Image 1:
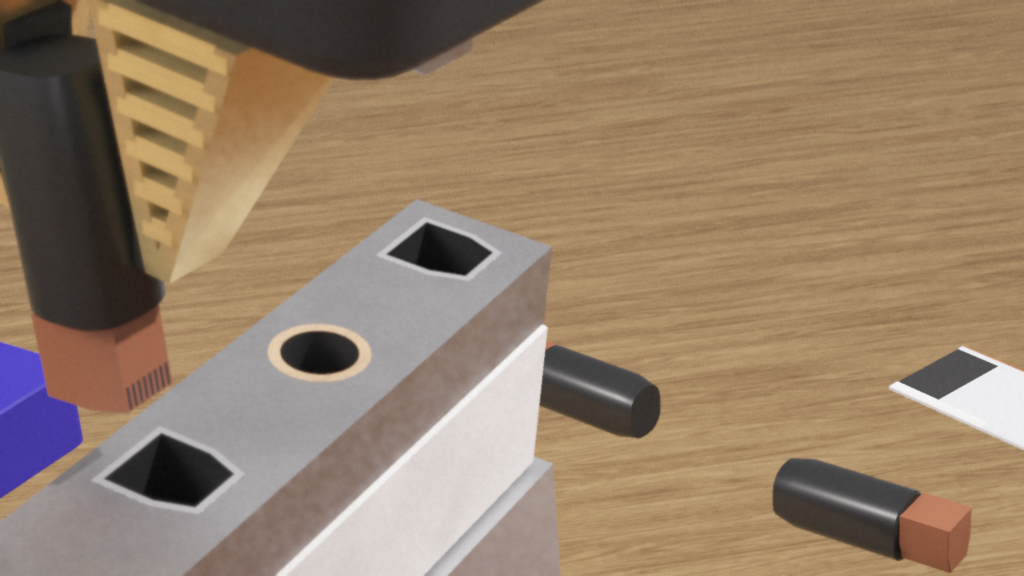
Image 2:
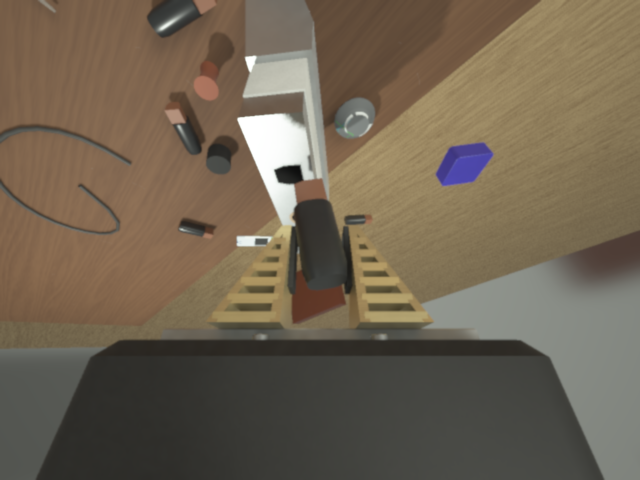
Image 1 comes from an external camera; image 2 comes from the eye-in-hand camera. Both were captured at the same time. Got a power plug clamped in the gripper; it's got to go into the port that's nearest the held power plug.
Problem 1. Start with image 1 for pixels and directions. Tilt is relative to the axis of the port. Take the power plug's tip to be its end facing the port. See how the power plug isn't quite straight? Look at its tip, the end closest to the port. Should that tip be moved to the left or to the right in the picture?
Left
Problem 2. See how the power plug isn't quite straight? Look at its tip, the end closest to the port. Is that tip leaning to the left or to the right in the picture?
Right
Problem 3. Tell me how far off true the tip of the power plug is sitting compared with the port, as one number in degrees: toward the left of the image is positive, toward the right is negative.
-8°
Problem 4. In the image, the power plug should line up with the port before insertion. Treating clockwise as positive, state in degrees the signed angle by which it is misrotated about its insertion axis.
+6°
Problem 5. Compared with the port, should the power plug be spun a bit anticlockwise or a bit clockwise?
anticlockwise
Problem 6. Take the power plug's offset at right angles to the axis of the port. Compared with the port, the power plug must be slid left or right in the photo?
Right
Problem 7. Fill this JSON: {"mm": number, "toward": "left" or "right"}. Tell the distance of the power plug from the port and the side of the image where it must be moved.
{"mm": 8, "toward": "right"}
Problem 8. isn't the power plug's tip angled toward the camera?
yes
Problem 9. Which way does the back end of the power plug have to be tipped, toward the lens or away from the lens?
Toward the lens
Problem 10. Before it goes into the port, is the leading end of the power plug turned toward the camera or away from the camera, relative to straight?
toward
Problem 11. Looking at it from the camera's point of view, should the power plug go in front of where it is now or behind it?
front
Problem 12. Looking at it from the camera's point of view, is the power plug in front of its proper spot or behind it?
behind
